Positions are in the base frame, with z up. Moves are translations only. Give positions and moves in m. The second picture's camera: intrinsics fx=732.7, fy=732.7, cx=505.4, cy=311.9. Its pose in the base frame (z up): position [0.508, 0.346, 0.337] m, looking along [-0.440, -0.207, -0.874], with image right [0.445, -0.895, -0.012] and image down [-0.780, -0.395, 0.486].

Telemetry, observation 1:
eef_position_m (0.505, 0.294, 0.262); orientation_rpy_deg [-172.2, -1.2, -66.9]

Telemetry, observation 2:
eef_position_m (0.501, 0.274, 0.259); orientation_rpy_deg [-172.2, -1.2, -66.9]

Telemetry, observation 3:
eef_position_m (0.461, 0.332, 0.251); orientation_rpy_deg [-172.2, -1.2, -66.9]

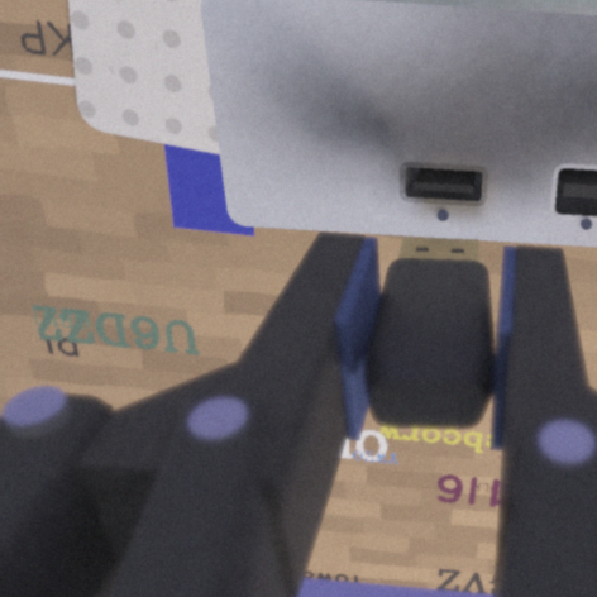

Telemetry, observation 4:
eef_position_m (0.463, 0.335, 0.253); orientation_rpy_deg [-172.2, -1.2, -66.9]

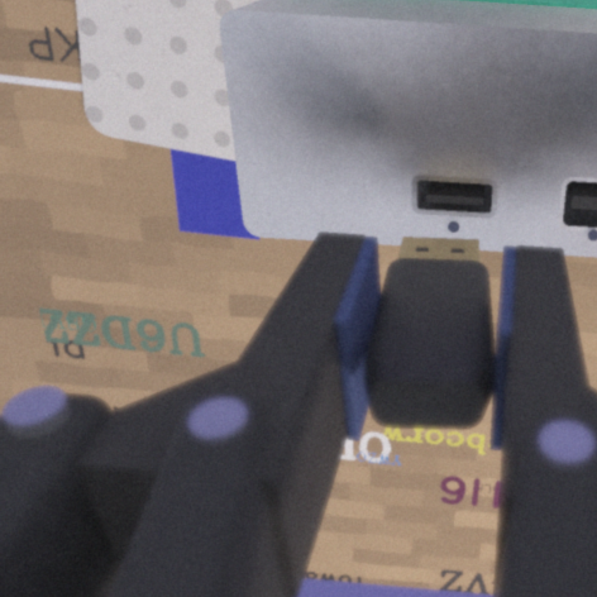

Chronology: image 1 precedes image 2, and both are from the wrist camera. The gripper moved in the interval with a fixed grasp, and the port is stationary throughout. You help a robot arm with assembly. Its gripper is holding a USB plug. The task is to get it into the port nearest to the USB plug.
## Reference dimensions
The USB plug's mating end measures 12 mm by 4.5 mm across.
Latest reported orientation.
[-172.2, -1.2, -66.9]
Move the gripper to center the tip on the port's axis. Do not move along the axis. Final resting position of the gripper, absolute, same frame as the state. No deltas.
(0.468, 0.336, 0.253)
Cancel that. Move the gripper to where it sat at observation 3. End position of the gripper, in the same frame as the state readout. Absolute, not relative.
(0.461, 0.332, 0.251)
